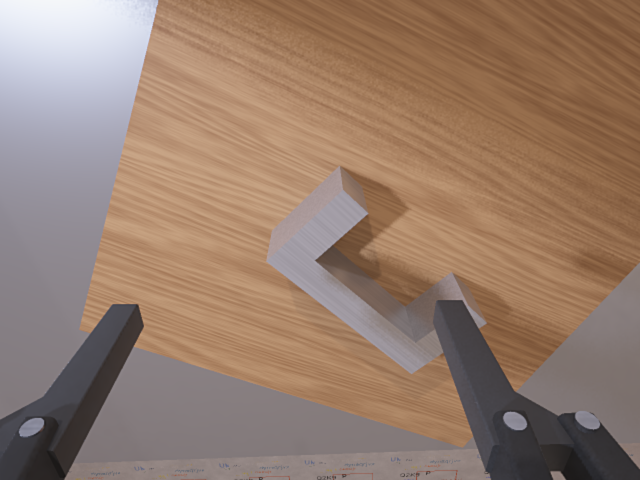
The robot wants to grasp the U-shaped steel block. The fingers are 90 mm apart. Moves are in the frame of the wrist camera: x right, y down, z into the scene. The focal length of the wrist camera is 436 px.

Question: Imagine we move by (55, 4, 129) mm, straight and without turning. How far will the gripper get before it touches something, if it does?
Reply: About 106 mm
